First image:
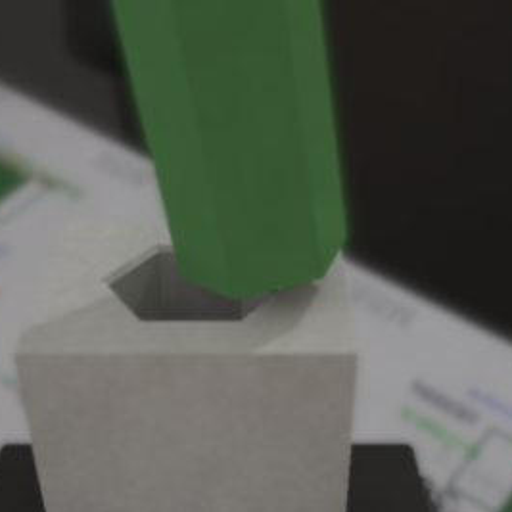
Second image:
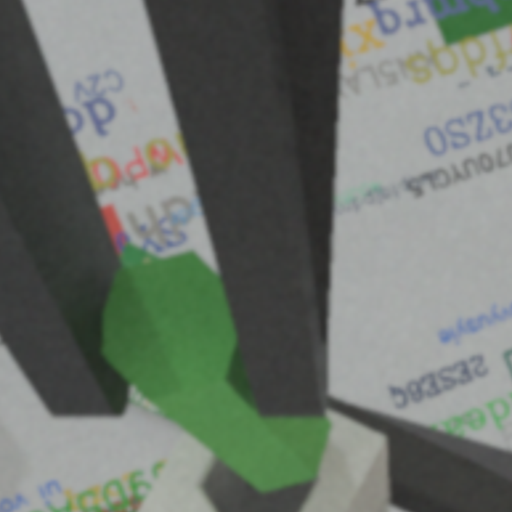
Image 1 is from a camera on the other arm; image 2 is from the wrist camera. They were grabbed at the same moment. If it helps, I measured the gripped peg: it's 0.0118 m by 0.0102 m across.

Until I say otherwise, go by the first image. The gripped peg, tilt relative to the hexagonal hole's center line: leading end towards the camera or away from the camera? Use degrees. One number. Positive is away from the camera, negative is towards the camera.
-1

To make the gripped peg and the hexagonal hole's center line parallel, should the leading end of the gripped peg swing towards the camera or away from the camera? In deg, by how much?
away, 1°

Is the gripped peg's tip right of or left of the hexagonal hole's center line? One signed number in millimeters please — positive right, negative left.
+4.8

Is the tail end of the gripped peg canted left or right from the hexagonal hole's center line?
left

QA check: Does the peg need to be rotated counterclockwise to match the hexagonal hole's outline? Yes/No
No

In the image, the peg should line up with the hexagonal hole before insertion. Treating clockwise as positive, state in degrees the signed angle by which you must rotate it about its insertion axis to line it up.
+11°
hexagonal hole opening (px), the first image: (195, 279)
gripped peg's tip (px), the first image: (264, 257)
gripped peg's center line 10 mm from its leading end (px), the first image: (237, 108)
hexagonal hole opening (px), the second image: (258, 482)
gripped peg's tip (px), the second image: (278, 438)
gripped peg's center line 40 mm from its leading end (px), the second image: (183, 338)
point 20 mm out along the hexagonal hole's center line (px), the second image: (236, 416)
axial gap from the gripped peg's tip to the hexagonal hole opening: 1.7 mm
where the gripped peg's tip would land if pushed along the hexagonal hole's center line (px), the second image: (279, 443)
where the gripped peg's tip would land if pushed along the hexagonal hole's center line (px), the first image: (264, 279)

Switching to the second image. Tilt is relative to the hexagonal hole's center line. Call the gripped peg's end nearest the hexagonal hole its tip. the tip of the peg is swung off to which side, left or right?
right

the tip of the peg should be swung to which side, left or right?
left
